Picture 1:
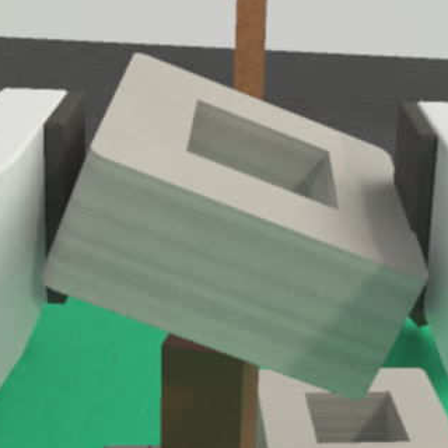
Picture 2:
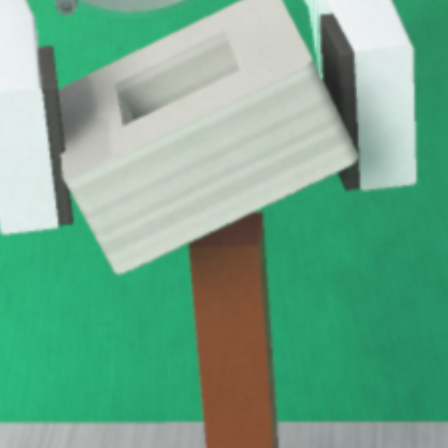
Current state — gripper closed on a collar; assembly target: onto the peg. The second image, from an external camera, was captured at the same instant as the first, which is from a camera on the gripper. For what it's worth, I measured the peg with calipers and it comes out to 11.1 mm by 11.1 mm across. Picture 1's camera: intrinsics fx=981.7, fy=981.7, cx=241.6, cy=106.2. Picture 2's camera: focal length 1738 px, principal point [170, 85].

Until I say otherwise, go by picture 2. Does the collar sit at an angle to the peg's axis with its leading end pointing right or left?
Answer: right
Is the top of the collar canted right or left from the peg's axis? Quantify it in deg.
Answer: 21 deg left
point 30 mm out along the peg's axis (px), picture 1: [218, 117]
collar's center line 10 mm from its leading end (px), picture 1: [241, 199]
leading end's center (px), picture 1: [213, 263]
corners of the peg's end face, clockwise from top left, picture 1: [184, 308], [261, 318], [243, 356], [161, 344]
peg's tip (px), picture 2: [226, 229]
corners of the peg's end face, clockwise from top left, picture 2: [195, 213], [263, 212], [258, 245], [188, 246]
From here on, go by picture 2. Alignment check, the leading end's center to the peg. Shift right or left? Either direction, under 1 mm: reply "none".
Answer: none
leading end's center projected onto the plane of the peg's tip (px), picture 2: [226, 226]
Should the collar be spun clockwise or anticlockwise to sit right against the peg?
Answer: clockwise
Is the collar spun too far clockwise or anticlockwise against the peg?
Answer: anticlockwise
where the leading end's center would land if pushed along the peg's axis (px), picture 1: [211, 334]
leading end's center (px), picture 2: [222, 169]
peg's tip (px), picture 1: [212, 331]
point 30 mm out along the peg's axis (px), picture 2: [213, 55]
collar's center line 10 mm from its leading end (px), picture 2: [195, 116]
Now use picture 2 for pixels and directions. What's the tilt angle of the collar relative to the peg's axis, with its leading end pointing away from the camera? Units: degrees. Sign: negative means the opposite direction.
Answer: -2
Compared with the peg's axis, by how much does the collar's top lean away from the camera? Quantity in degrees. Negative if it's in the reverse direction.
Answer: 2
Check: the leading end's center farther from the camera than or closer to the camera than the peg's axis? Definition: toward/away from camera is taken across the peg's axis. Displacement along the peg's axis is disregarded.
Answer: farther
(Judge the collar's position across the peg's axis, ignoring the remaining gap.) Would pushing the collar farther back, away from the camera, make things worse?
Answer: Yes
